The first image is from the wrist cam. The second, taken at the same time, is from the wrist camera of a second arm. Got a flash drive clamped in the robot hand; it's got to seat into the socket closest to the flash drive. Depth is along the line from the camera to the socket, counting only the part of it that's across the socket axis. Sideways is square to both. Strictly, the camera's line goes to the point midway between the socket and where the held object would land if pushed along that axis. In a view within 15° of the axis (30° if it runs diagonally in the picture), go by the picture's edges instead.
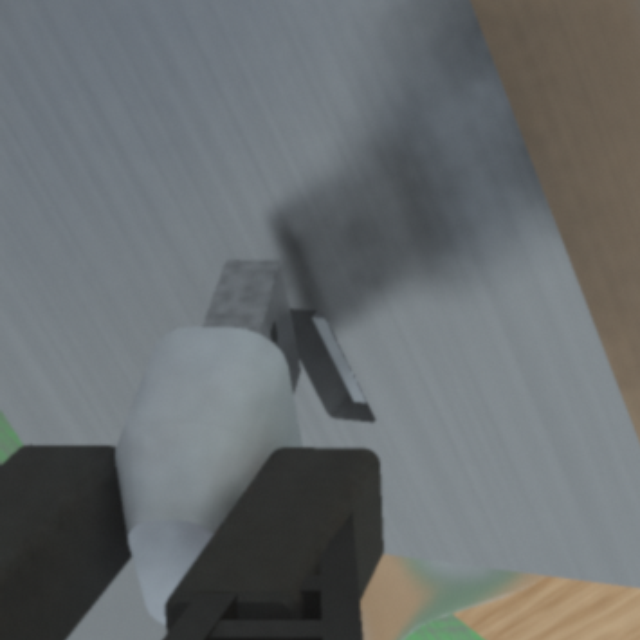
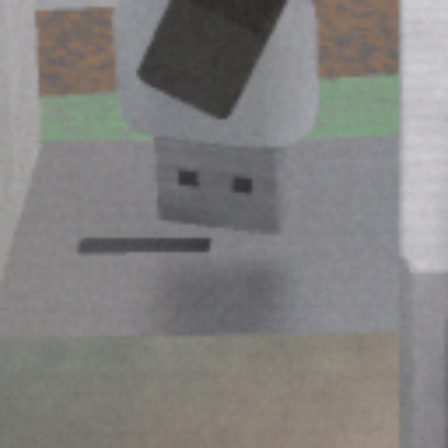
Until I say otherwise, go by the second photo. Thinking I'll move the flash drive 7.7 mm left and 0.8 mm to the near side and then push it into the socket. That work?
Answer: Not yet. Swing the flash drive's tail end 2 deg right and 22 deg to the far side, pivoting on its tip. Twist it 15 deg counterclockwise, as seen from its tail end. Then make that move, and push it straight in.
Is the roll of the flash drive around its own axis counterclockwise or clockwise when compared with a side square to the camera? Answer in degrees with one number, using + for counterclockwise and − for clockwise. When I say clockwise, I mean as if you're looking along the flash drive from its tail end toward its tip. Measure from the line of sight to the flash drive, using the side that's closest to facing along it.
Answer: -17
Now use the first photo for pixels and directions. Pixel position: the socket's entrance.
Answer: [326, 366]
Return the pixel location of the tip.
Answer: [264, 315]
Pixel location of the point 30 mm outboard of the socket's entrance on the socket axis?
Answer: [112, 626]
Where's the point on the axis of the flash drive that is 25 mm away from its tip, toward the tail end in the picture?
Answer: [195, 532]
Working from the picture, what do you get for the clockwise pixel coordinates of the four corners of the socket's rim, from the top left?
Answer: [272, 307], [322, 311], [377, 423], [329, 418]
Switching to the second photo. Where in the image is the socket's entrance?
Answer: [144, 245]
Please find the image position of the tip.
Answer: [224, 215]
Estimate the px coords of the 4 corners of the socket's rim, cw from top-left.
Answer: [79, 238], [211, 237], [210, 251], [76, 253]
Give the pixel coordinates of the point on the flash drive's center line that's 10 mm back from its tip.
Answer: [219, 131]
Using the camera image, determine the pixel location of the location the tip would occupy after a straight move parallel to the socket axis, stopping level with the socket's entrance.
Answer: [224, 241]
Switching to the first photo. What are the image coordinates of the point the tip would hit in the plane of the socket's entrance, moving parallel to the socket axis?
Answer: [281, 296]
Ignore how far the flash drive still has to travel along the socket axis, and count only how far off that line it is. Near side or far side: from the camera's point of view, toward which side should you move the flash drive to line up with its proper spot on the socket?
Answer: Far side
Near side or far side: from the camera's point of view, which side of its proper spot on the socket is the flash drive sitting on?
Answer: Near side
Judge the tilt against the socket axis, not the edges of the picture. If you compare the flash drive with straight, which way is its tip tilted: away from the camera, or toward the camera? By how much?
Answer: Away from the camera, 17 degrees
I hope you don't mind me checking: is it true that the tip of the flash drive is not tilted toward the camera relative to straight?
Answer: Yes
